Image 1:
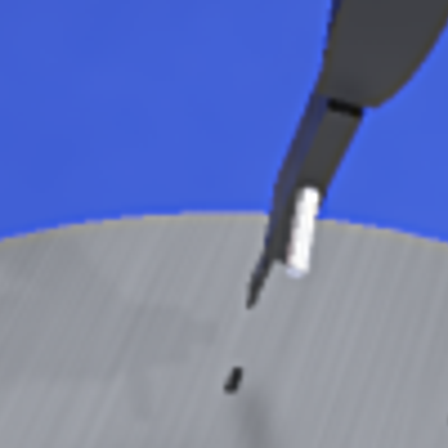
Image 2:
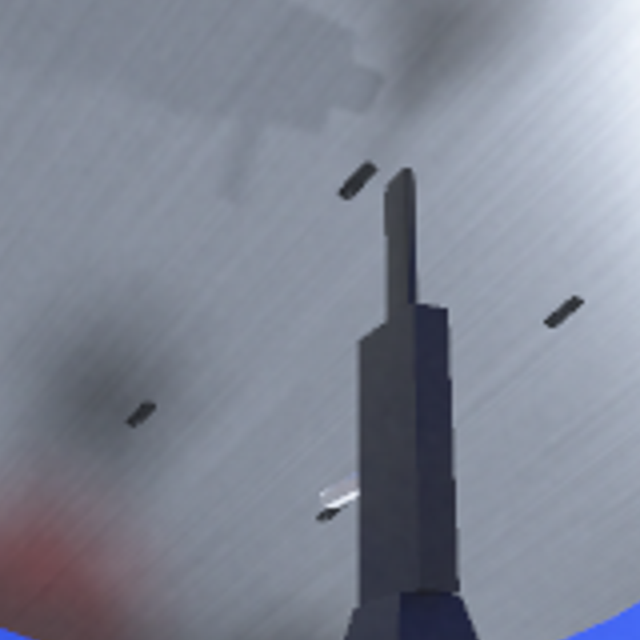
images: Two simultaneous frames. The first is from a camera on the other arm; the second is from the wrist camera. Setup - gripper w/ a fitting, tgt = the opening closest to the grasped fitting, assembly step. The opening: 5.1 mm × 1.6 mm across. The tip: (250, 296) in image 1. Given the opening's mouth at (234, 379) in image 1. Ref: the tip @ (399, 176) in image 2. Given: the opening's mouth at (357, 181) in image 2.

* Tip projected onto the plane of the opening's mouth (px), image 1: (249, 344)
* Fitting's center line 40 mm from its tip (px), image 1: (356, 59)
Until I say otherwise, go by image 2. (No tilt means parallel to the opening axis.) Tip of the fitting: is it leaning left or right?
Left.
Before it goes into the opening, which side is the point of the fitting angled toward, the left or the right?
It's angled toward the left.
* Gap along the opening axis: 6.5 mm
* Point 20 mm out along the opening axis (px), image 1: (237, 225)
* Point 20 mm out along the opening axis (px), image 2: (340, 325)
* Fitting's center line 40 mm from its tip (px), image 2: (407, 617)
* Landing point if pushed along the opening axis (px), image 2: (403, 132)
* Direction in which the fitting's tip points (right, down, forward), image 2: [-0.02, -0.97, 0.24]
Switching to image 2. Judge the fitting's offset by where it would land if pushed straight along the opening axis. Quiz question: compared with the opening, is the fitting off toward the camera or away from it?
Toward it
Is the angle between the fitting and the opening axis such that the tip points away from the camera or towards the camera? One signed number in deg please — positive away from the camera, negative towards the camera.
-25
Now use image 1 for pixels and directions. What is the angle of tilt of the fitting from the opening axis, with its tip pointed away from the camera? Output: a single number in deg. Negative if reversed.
22
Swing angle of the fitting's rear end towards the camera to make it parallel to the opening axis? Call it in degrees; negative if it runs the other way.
-22
